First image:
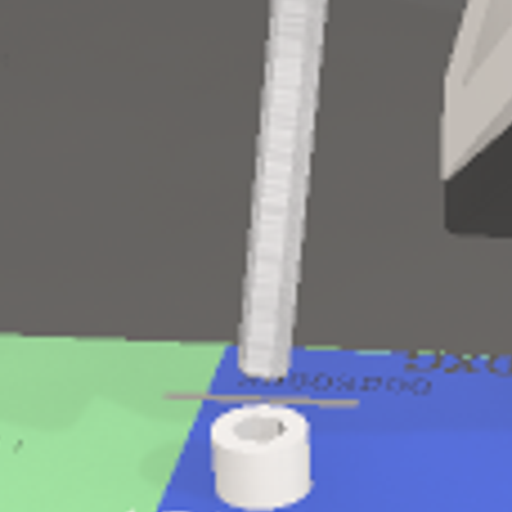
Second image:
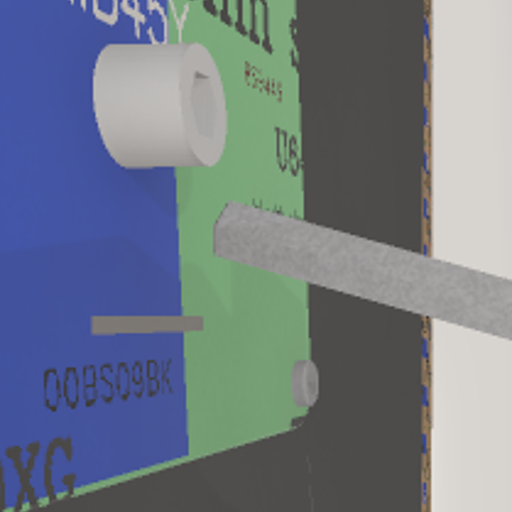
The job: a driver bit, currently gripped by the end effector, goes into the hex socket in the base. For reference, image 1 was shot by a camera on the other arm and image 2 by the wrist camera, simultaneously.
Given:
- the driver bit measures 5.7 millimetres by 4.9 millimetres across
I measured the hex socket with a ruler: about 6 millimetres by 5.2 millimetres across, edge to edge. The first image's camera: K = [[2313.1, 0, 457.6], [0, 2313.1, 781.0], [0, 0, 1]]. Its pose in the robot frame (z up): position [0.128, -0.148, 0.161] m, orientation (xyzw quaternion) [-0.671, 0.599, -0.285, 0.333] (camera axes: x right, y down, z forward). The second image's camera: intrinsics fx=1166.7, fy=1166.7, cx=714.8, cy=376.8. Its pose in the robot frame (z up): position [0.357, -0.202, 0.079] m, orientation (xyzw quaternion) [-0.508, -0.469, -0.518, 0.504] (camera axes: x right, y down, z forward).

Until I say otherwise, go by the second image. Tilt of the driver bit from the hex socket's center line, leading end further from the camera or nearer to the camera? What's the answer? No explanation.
Further
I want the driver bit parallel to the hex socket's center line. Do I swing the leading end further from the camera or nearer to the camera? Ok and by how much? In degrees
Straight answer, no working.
Nearer, 8.9°
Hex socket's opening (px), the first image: [259, 428]
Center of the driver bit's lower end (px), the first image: [262, 374]
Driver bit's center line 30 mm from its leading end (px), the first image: [290, 89]
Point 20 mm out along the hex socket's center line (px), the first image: [245, 252]
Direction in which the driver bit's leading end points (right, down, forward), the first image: [-0.13, 0.92, 0.37]
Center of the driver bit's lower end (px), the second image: [226, 229]
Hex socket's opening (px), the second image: [204, 105]
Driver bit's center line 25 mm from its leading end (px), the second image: [500, 306]
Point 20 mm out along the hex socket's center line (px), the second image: [441, 101]
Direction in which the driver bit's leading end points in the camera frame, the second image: [-0.96, -0.27, 0.05]
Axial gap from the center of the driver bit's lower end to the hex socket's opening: 0.8 mm
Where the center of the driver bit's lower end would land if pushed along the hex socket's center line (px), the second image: [216, 229]
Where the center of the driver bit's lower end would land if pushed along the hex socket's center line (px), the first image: [262, 381]
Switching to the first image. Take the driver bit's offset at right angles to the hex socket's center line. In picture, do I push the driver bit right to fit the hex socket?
No
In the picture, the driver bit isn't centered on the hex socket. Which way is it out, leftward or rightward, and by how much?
Rightward, 0.8 mm
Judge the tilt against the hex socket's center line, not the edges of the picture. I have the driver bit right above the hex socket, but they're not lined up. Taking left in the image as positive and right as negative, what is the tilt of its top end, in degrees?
-10.0°
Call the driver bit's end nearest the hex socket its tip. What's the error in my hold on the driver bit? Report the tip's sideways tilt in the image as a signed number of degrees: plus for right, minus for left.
-10.0°
